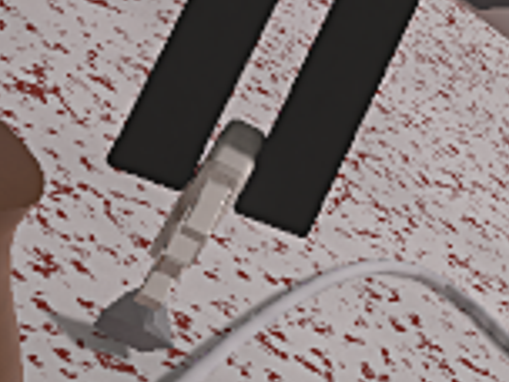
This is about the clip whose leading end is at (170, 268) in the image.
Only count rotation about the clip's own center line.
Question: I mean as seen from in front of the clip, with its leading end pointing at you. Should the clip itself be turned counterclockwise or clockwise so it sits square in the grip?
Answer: Counterclockwise
